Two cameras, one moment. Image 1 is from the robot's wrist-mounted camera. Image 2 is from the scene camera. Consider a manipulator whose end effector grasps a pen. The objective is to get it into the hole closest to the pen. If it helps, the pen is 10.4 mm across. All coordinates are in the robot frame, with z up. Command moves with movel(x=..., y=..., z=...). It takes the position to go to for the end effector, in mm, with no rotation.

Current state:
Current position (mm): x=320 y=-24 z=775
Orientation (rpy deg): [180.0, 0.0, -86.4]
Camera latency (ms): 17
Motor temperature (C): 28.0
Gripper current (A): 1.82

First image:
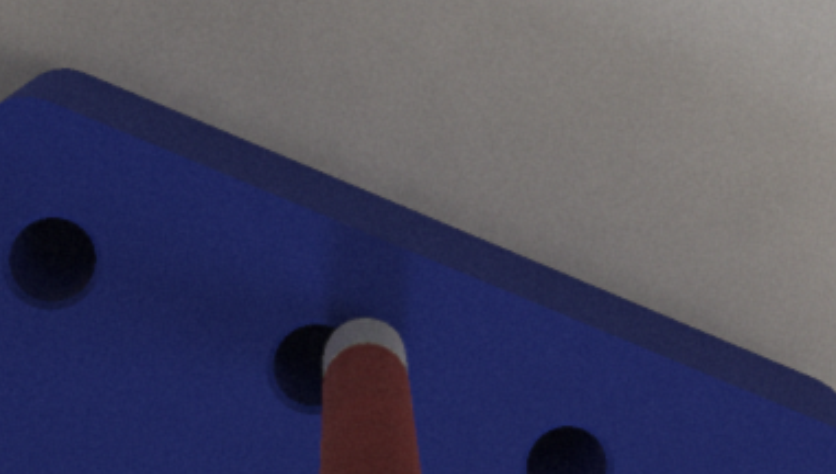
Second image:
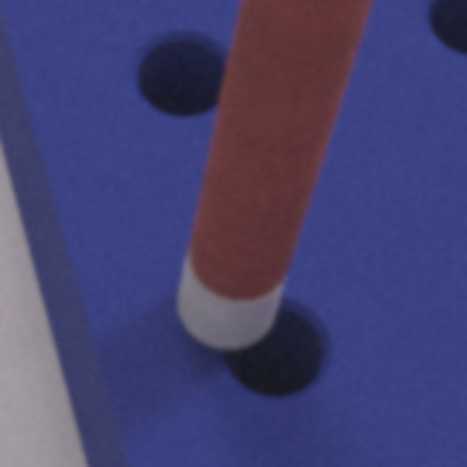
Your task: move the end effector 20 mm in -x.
movel(x=300, y=-24, z=775)
